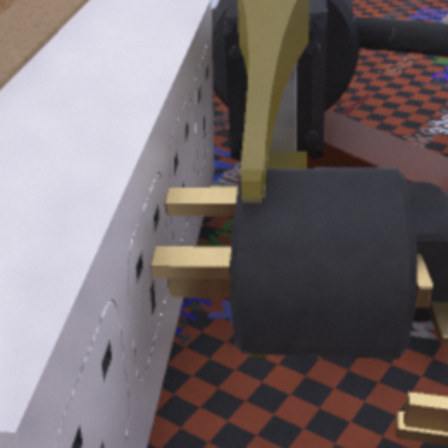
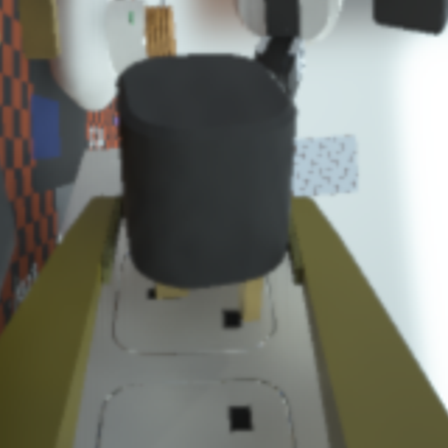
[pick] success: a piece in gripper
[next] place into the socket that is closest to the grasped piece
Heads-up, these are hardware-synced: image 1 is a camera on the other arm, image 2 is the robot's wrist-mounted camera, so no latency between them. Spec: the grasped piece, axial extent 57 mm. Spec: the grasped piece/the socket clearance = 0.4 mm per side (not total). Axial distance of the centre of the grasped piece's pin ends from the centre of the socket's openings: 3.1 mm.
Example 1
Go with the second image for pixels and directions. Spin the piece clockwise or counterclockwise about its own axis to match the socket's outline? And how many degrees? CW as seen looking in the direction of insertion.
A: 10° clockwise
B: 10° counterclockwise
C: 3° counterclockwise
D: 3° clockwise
A

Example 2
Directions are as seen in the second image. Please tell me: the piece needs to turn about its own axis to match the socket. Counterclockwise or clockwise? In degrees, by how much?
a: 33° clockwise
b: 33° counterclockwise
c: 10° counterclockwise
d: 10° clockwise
d

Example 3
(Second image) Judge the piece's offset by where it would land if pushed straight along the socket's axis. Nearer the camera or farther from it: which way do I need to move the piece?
Farther from it.

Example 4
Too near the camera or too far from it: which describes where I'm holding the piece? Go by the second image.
Too near the camera.

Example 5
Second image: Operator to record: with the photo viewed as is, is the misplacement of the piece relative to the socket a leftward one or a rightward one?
Rightward

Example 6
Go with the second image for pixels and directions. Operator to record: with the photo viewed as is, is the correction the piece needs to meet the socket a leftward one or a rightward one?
Leftward

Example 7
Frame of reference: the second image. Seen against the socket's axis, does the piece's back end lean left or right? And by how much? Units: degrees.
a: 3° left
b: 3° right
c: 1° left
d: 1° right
b

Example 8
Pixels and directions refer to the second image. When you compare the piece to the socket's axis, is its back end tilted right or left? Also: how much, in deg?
right, 3°

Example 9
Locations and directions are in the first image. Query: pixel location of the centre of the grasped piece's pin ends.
[165, 259]

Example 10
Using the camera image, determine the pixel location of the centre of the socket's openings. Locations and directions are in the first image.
[151, 273]

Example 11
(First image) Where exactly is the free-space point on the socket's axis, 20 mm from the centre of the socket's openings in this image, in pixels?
[231, 277]

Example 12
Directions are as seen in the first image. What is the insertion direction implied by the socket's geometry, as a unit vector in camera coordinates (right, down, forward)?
[-0.99, -0.05, 0.16]

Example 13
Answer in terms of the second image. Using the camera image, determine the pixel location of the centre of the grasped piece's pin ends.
[201, 290]

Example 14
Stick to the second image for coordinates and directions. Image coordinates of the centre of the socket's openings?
[193, 292]

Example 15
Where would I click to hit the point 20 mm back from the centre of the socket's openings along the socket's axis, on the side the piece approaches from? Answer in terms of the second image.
[188, 231]

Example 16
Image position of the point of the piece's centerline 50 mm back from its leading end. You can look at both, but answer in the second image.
[201, 114]

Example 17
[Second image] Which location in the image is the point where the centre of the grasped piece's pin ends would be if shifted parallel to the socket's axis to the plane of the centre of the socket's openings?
[202, 299]

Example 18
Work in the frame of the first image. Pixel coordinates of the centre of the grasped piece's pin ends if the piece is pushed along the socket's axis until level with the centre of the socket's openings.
[152, 258]
